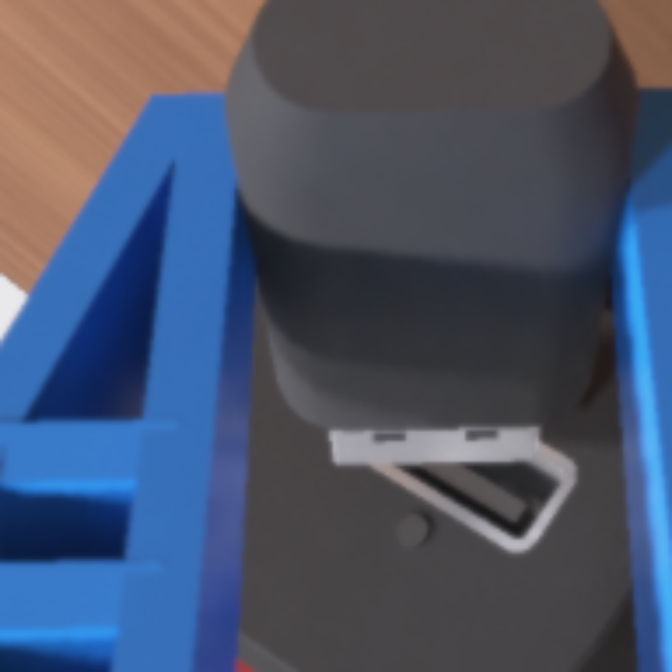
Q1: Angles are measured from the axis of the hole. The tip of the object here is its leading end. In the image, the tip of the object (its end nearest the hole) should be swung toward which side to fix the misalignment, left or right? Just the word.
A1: right
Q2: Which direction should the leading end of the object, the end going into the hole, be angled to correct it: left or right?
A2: right
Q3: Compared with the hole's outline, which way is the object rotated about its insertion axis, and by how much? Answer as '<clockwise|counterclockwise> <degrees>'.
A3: counterclockwise 36.2
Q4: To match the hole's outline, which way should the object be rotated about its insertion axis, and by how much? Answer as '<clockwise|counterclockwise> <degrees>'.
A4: clockwise 36.2
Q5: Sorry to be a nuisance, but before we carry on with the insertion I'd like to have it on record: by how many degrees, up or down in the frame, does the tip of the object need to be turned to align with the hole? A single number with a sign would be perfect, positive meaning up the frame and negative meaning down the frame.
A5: -7.4°
